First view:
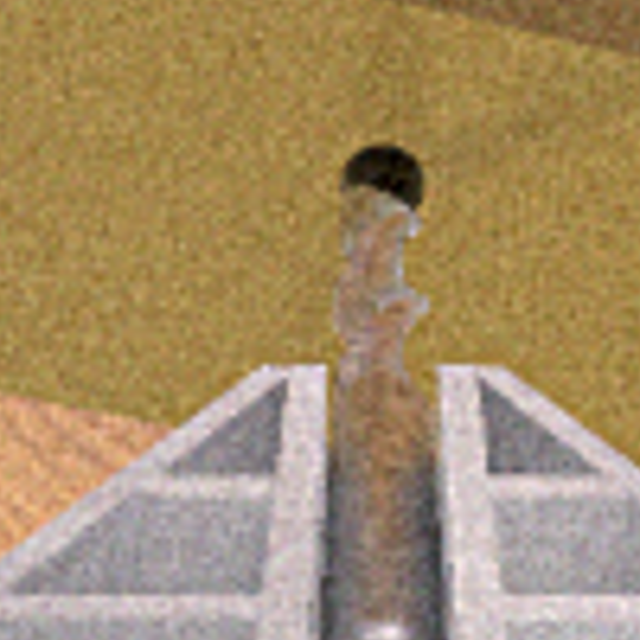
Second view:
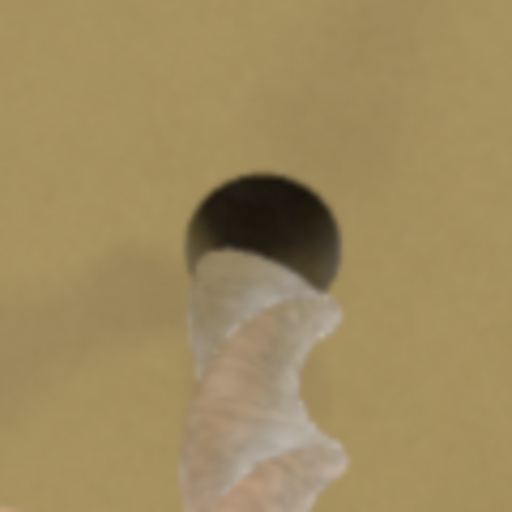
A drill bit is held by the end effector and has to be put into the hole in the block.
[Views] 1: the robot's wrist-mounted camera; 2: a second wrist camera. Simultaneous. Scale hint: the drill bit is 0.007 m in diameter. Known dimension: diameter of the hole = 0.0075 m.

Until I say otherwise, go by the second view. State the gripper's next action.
It's lined up and straight, so guide it straight in.
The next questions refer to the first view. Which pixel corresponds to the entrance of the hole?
x=382, y=184
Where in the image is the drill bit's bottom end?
x=381, y=210
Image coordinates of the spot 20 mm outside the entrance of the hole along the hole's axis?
x=382, y=270
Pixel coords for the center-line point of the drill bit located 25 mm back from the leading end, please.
x=381, y=330
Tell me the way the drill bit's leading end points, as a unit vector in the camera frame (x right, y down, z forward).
[-0.01, -0.44, 0.90]
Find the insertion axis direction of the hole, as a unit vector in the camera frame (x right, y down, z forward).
[-0.01, -0.44, 0.90]
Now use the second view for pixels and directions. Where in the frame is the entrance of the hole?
x=263, y=248
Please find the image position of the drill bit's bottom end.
x=265, y=294
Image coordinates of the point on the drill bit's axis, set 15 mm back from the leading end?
x=263, y=414
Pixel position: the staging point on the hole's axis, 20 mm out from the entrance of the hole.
x=262, y=402
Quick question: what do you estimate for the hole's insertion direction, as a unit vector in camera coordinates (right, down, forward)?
[-0.01, -0.42, 0.91]
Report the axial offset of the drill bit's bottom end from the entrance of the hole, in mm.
6.5
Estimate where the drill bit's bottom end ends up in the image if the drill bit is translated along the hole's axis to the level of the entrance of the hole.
x=265, y=248
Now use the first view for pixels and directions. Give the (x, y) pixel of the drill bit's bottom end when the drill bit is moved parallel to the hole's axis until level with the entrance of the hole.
x=381, y=184
